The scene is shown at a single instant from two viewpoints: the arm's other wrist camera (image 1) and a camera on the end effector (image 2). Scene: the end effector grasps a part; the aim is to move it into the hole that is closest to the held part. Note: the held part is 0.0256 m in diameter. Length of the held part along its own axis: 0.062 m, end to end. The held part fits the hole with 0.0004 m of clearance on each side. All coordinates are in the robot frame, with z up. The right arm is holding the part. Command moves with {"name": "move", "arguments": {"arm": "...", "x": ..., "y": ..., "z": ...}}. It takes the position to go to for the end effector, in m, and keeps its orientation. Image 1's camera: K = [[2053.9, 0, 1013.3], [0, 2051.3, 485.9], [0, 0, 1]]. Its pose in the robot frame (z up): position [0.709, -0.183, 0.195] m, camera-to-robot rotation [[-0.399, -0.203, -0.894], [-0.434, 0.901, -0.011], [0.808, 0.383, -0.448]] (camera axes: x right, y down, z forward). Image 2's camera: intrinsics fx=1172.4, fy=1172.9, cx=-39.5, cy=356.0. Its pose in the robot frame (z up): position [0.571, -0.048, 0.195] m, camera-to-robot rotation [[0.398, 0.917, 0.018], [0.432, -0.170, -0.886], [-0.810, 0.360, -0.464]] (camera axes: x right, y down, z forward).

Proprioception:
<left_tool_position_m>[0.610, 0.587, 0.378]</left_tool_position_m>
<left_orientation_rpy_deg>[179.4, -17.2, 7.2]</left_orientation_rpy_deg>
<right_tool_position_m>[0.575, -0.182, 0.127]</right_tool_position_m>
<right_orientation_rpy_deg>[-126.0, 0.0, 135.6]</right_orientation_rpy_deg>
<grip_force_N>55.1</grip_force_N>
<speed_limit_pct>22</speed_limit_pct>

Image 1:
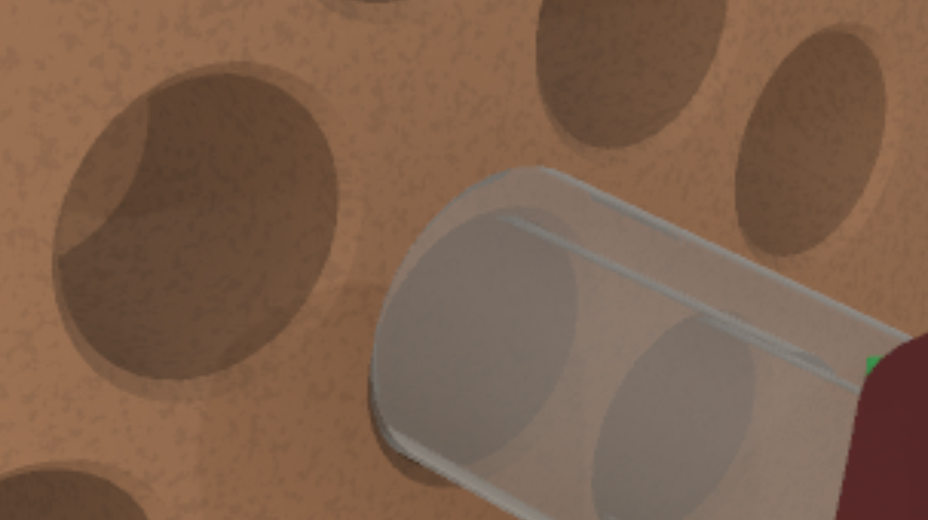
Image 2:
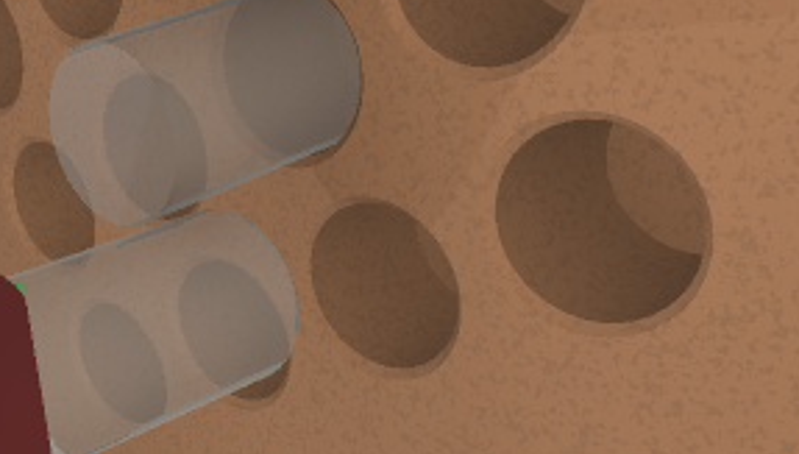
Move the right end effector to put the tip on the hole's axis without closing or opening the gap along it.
{"name": "move", "arguments": {"arm": "right", "x": 0.583, "y": -0.178, "z": 0.127}}

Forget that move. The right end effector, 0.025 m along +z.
{"name": "move", "arguments": {"arm": "right", "x": 0.575, "y": -0.182, "z": 0.152}}
